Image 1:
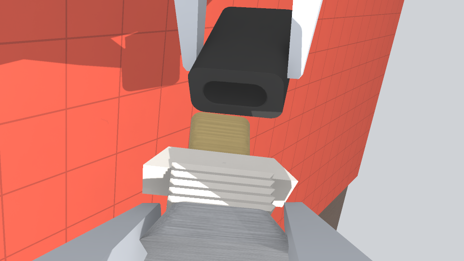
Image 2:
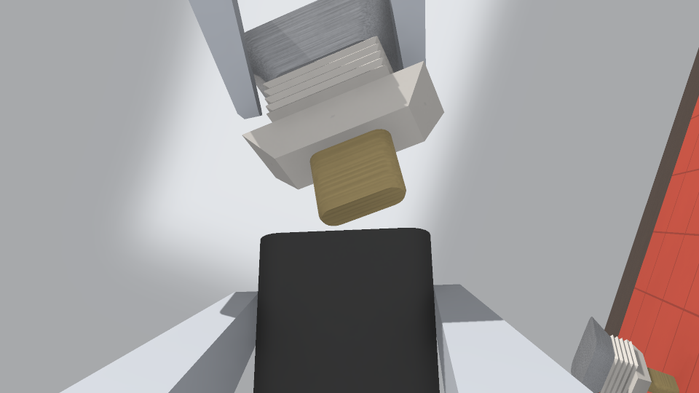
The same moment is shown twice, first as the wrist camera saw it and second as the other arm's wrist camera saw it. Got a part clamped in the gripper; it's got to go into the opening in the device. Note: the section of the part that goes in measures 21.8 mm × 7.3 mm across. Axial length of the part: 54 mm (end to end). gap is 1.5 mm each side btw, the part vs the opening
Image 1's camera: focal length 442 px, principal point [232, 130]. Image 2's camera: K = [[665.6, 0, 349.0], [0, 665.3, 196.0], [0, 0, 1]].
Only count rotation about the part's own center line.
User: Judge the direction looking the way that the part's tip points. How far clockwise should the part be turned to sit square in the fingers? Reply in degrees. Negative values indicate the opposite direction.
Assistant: -14
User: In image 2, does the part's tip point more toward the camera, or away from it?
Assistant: toward
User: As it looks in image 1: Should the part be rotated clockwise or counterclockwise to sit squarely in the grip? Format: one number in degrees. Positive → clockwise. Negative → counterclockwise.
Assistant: -14
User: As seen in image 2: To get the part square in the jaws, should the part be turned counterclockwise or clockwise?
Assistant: clockwise
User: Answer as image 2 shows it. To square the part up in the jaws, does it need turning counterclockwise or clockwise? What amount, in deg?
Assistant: 14° clockwise
